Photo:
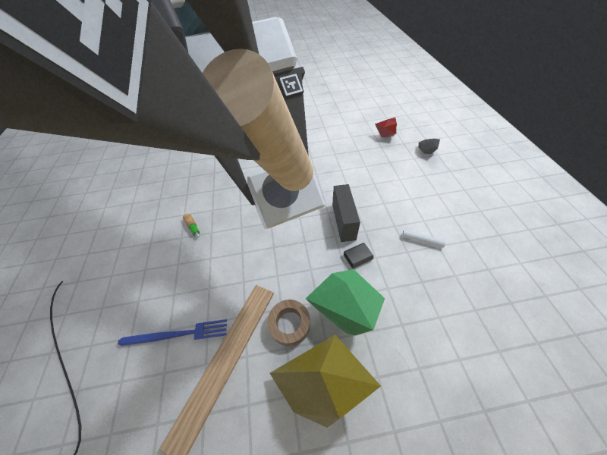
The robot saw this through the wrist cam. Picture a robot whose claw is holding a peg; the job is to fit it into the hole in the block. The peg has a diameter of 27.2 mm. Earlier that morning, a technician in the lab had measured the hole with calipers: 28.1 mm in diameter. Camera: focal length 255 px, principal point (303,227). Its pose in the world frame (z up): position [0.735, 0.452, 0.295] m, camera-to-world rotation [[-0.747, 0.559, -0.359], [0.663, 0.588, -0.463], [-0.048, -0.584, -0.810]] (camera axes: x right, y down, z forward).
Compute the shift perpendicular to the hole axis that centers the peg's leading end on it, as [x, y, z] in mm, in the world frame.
[13.0, 1.6, -4.2]
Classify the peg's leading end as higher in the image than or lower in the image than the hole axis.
Higher
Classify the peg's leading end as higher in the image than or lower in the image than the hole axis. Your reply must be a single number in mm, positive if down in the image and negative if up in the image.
-10.8
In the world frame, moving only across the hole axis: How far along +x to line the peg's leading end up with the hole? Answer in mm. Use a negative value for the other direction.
13.0
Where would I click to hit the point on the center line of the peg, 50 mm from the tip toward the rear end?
(275,145)
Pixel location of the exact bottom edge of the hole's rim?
(280,208)
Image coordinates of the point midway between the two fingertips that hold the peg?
(257,123)
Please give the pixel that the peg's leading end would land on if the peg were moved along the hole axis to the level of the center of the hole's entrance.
(292,176)
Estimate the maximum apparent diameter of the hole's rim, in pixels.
37 px
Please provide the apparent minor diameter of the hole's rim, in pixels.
36 px
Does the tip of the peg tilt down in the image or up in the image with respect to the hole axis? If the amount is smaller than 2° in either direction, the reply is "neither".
Down
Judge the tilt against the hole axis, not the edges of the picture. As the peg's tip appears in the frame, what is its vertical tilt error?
Tip tilted down
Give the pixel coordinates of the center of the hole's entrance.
(280,189)
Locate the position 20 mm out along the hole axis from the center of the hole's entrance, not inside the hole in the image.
(284,184)
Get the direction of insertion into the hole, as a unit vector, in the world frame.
[-0.19, -0.58, -0.79]
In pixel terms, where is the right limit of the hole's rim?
(298,190)
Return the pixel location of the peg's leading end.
(294,172)
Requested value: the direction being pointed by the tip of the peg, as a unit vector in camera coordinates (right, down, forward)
[0.17, 0.07, 0.98]
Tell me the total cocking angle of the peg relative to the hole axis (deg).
22°
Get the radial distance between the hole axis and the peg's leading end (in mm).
13.8 mm
